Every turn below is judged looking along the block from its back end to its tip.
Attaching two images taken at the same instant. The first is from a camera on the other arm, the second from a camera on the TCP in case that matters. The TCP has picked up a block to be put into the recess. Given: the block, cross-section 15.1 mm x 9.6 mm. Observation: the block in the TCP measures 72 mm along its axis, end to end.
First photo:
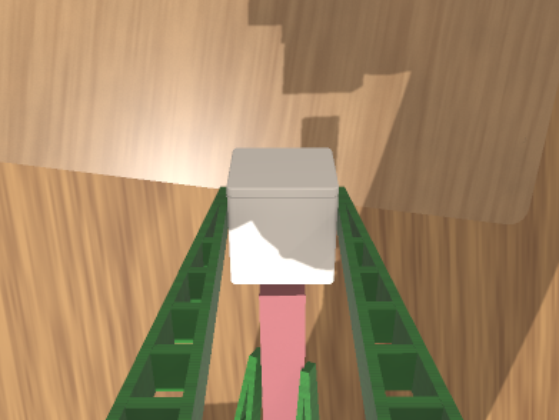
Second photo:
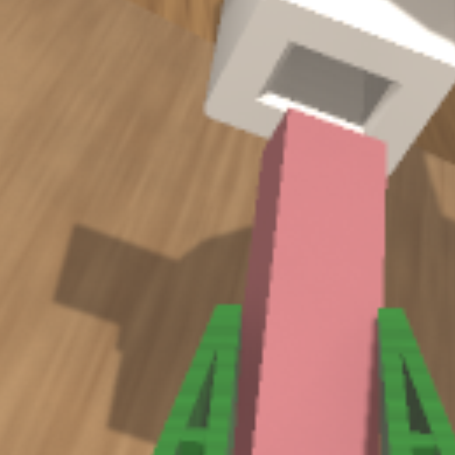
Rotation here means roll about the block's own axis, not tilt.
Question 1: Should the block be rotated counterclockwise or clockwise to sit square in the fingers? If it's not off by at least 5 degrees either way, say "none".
counterclockwise

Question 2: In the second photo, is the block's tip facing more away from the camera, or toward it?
away
